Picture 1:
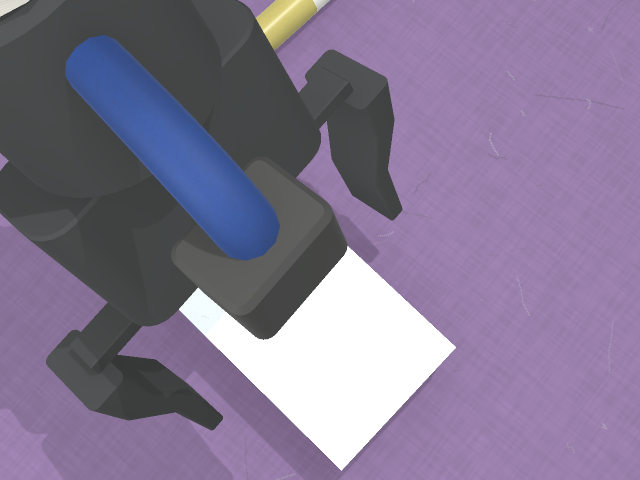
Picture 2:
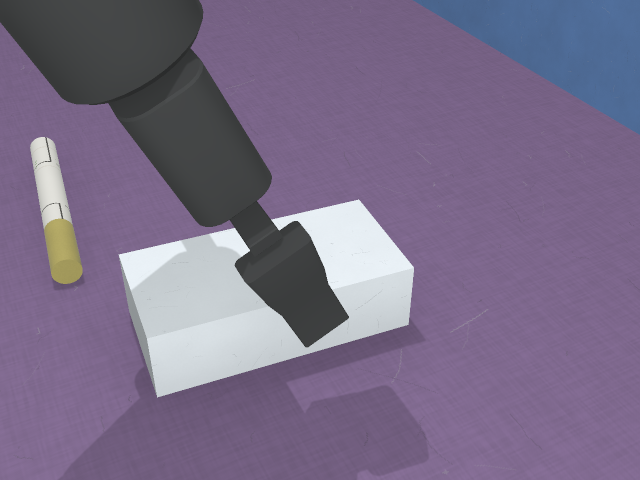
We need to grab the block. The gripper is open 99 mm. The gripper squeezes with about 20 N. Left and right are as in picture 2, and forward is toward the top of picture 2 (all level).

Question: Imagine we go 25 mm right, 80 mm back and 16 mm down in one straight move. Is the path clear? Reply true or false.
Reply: false
